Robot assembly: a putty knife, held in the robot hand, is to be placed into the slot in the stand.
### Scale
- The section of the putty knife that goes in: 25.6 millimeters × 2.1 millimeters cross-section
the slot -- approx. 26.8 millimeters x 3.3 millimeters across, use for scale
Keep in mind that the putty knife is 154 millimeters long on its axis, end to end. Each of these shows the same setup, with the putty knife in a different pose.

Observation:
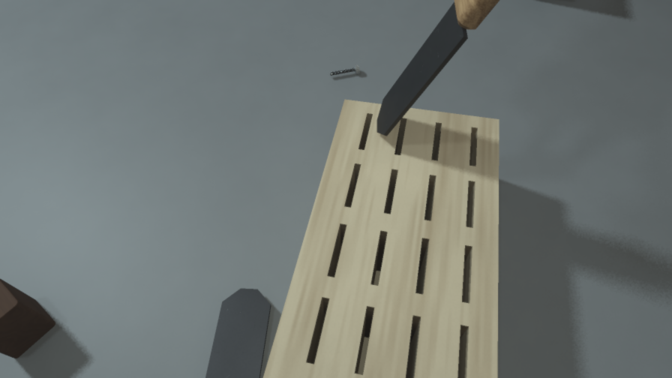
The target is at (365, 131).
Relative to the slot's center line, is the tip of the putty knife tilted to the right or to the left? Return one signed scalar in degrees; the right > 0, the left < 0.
-25

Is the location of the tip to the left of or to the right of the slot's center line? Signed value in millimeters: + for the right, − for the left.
6

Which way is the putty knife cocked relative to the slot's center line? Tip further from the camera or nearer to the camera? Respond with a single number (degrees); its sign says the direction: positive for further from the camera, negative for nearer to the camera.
0

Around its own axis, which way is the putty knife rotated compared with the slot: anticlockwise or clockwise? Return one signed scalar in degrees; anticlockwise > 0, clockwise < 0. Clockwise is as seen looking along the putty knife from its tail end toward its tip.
9

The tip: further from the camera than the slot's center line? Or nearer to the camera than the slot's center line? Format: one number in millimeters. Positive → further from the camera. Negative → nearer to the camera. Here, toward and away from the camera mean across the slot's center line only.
2
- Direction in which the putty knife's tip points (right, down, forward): [-0.39, 0.49, 0.78]

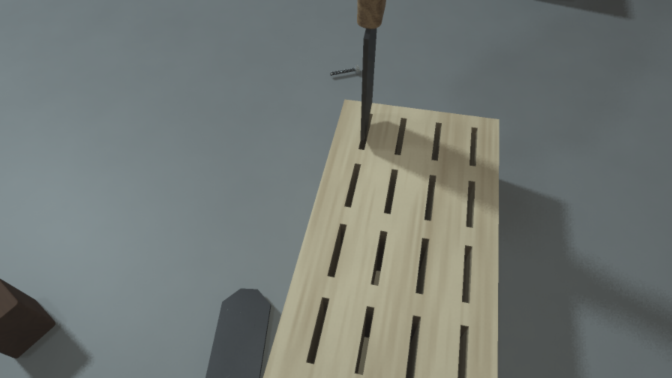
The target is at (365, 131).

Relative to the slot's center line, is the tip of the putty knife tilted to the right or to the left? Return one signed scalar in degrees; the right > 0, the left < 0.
0

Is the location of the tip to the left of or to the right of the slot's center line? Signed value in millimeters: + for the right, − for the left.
0

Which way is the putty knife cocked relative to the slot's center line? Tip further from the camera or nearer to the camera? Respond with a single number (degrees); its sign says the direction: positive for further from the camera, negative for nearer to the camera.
6

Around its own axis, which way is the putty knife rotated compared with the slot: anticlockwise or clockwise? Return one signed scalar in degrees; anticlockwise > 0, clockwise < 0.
1

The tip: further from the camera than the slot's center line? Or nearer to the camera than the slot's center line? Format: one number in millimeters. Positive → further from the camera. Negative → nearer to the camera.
0
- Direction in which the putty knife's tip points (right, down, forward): [0.03, 0.48, 0.87]

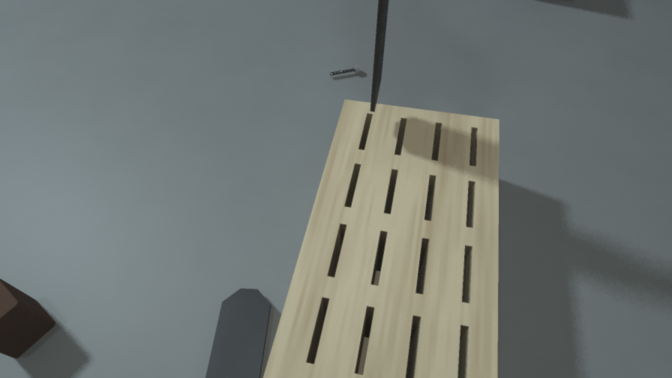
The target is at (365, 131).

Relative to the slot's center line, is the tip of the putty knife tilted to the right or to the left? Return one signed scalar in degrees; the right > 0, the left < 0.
-1

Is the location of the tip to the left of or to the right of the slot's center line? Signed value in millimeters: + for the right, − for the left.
4

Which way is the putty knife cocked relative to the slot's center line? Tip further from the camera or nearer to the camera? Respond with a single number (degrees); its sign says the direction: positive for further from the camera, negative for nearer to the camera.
-2

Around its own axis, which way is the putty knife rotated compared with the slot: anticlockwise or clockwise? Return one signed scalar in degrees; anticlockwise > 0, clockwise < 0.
1

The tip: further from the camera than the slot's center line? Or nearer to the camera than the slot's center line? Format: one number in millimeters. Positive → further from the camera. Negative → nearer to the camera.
7
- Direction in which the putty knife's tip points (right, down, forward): [0.01, 0.59, 0.81]

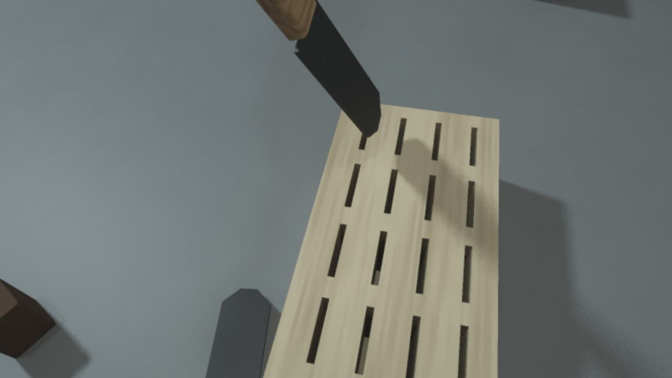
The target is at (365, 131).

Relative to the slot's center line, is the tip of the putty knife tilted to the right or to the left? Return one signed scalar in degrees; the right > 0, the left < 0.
24

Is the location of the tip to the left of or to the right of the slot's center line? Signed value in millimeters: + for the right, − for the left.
7

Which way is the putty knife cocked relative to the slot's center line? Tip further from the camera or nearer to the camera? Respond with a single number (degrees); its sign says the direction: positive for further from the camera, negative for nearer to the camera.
12

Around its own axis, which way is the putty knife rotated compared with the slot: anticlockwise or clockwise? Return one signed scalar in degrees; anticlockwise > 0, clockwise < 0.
-4

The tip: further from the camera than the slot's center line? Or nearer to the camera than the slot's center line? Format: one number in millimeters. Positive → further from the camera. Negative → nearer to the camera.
-5
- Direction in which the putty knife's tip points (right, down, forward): [0.46, 0.38, 0.81]

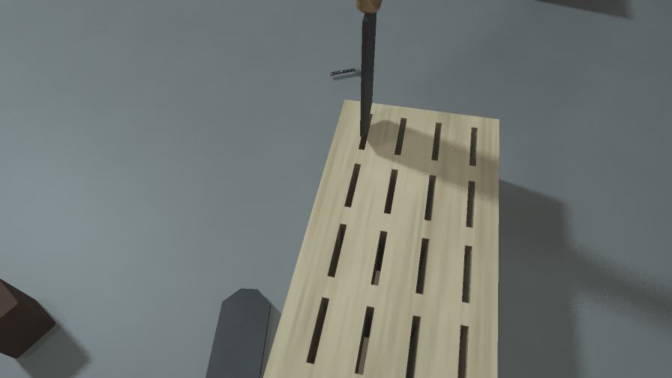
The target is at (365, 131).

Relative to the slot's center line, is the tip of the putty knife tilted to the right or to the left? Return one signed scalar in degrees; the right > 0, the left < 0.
0

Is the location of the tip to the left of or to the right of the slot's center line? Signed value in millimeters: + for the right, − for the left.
0

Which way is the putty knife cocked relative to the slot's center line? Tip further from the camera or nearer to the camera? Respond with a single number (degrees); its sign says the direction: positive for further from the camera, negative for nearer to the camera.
0

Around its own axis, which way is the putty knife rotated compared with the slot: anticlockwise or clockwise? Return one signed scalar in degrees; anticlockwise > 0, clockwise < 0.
0

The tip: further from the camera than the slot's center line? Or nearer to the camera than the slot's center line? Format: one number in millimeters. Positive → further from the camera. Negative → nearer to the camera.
0
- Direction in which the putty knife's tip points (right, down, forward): [0.03, 0.57, 0.82]

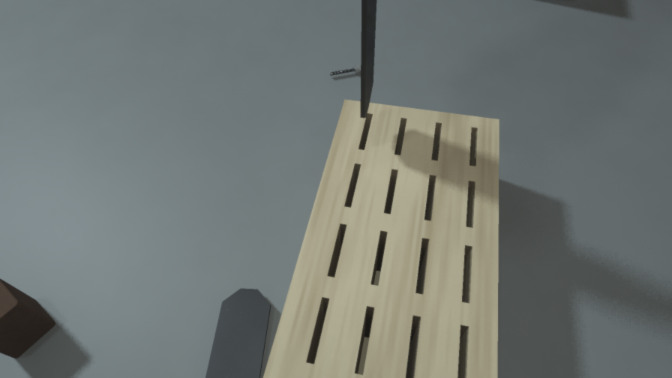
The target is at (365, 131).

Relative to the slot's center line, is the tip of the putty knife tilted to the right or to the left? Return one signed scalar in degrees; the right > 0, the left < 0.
0

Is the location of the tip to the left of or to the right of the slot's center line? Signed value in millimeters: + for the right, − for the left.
0

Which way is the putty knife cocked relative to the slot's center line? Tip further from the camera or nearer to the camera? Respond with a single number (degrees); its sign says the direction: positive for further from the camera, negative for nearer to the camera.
0

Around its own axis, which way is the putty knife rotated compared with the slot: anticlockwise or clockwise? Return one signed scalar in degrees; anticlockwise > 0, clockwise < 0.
0

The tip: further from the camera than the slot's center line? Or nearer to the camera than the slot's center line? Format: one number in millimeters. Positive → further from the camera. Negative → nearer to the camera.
0
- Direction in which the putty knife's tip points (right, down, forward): [0.04, 0.57, 0.82]

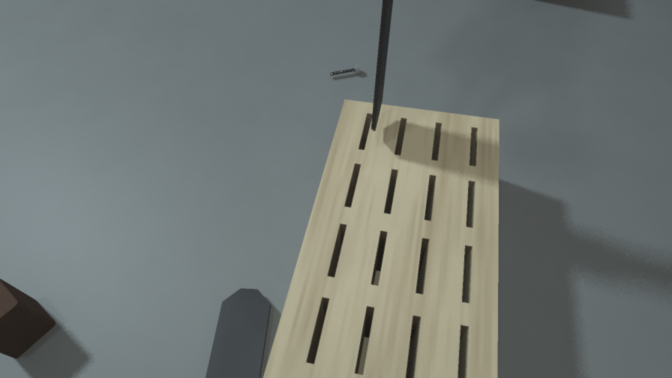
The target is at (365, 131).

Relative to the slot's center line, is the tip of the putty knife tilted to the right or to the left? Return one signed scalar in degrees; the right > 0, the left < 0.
-2

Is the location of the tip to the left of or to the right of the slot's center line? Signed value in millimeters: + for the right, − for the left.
5

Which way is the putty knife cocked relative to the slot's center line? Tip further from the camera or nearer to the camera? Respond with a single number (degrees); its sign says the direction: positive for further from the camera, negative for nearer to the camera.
-9

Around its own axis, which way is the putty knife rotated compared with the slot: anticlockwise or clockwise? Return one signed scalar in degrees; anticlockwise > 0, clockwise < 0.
0

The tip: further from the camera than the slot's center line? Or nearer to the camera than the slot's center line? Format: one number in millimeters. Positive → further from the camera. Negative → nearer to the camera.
-1
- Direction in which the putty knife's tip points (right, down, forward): [-0.01, 0.69, 0.72]

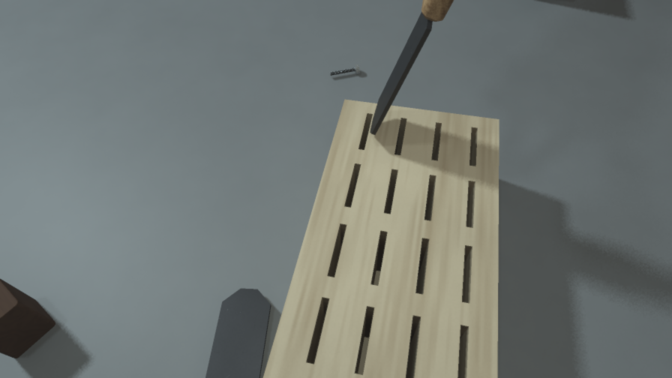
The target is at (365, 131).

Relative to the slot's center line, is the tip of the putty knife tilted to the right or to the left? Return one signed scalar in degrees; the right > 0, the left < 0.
-17

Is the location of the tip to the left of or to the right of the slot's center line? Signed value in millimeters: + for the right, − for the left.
3

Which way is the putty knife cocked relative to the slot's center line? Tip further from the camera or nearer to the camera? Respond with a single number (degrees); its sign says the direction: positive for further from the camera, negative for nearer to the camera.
2

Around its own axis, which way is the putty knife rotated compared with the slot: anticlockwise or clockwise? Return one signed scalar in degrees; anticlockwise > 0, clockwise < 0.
1

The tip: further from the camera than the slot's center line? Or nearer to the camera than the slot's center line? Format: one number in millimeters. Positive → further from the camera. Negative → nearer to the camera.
2
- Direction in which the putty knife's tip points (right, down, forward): [-0.25, 0.51, 0.82]
